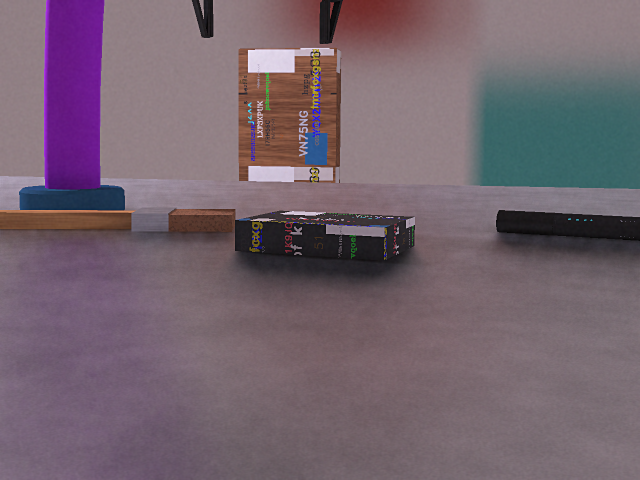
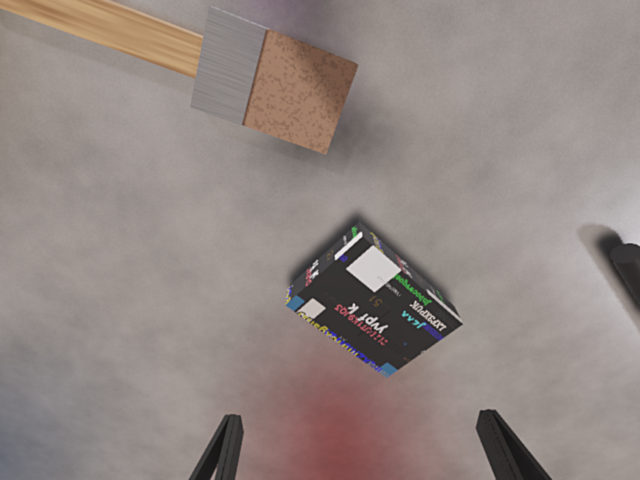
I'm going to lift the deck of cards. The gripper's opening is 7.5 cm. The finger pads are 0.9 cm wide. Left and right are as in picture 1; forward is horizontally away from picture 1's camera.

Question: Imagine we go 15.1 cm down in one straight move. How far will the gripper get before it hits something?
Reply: About 13.0 cm
